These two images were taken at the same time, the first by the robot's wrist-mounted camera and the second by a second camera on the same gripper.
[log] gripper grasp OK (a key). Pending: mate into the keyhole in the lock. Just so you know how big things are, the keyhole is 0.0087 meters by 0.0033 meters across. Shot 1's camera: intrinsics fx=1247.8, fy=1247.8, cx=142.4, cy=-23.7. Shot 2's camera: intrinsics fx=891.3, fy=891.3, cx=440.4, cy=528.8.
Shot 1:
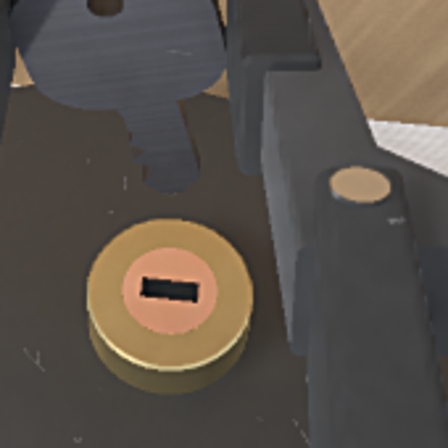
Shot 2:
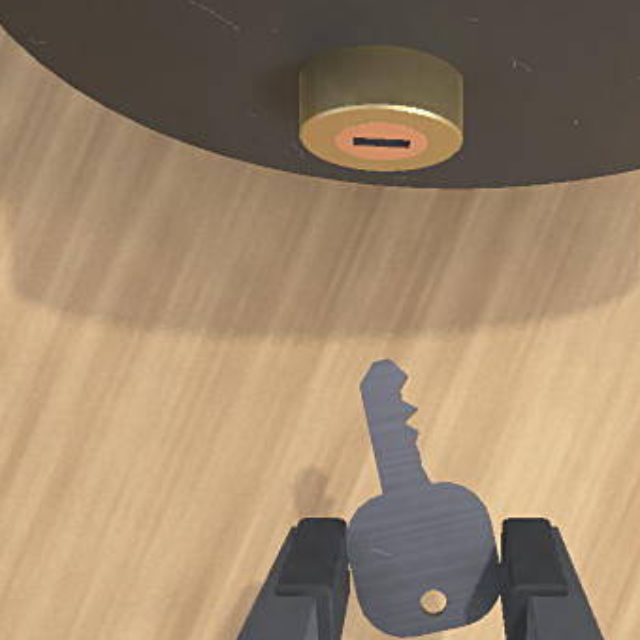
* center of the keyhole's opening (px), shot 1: (169, 289)
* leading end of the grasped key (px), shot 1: (173, 183)
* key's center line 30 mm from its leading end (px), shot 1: (121, 36)
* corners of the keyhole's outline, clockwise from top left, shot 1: (142, 276), (199, 283), (197, 303), (139, 296)
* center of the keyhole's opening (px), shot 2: (381, 142)
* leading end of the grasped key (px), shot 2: (381, 361)
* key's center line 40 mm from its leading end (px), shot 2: (436, 616)
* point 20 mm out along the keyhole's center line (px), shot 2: (381, 274)
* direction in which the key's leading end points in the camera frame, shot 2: [-0.21, -0.98, -0.06]
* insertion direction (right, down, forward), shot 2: [0.00, -1.00, -0.04]
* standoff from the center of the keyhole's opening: 33.8 mm
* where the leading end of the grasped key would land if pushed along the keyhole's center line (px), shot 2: (382, 135)
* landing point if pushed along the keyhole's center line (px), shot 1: (168, 307)
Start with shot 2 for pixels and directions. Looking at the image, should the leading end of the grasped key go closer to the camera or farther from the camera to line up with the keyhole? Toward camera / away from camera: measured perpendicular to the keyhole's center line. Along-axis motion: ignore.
farther
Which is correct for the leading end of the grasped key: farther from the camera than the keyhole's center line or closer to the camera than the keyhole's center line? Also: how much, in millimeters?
closer, 2.8 mm
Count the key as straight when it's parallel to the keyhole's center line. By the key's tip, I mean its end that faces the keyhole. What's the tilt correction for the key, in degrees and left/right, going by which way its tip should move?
12° right
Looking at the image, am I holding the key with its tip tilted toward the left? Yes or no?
Yes
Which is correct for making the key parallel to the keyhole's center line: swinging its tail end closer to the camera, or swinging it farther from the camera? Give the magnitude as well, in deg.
0°
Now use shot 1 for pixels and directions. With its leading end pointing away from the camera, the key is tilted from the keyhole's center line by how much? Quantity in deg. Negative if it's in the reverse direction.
0
